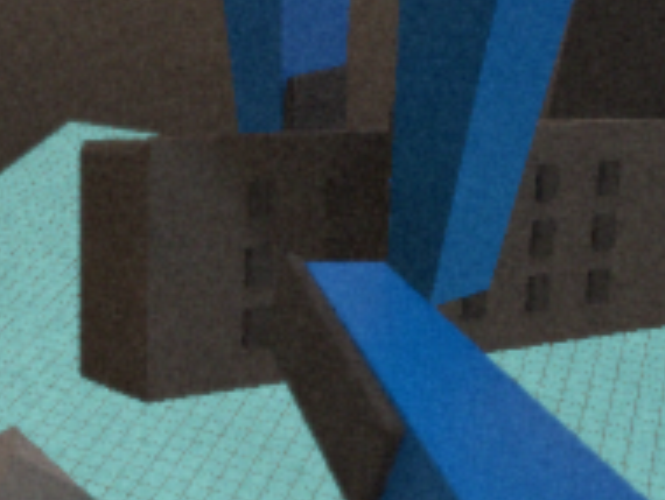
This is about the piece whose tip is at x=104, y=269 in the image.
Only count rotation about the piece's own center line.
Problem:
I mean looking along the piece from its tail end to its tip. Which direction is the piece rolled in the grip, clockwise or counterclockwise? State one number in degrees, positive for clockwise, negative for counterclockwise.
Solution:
10
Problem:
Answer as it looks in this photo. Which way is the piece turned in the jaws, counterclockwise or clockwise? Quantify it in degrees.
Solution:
counterclockwise, 10 degrees
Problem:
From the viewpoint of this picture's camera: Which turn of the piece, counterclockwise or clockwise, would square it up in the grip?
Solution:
clockwise
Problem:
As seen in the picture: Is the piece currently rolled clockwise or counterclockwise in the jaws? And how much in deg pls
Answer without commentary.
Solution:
counterclockwise, 10 degrees
